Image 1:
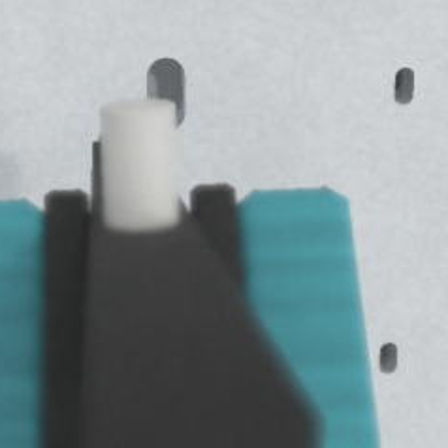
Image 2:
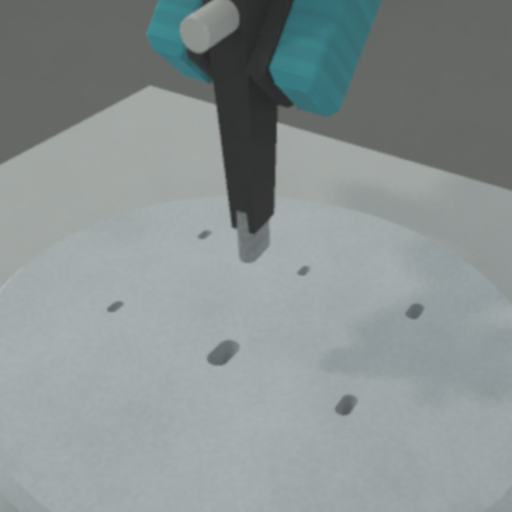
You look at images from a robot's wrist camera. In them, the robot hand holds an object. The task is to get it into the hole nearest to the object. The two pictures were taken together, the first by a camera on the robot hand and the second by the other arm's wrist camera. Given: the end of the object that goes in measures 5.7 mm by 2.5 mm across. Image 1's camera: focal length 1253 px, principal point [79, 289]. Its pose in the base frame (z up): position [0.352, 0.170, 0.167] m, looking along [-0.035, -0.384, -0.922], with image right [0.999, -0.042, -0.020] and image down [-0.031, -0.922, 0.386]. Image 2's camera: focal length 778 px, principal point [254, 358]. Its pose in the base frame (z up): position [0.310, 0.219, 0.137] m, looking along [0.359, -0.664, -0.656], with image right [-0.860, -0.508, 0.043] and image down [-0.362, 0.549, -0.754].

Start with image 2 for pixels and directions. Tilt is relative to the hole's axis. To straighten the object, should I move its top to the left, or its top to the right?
Top to the right
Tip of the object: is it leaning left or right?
Right.
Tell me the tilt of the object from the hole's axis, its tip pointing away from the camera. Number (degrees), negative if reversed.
3
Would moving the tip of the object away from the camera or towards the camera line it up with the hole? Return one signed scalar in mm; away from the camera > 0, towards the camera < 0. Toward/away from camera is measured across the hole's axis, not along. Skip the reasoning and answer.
2.3
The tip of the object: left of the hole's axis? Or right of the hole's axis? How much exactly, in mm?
right, 3.8 mm
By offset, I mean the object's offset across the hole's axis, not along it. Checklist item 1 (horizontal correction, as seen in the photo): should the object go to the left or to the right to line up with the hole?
Left
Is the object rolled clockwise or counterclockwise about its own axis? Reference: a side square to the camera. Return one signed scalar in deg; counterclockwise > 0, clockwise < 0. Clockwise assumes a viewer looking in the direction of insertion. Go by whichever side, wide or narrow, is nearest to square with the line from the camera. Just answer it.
-31
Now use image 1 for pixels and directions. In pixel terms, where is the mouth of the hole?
[166, 95]
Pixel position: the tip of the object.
[115, 162]
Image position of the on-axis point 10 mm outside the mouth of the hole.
[171, 125]
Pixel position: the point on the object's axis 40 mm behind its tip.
[158, 358]
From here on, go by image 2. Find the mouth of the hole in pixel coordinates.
[223, 352]
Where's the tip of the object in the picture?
[254, 251]
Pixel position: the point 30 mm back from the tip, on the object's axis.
[244, 17]
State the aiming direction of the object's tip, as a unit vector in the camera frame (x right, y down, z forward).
[0.04, 0.72, 0.70]
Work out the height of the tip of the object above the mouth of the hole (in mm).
19.7 mm
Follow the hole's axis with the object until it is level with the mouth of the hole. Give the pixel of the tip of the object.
[248, 363]
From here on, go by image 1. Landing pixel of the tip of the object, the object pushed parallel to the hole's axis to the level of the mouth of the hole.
[114, 96]
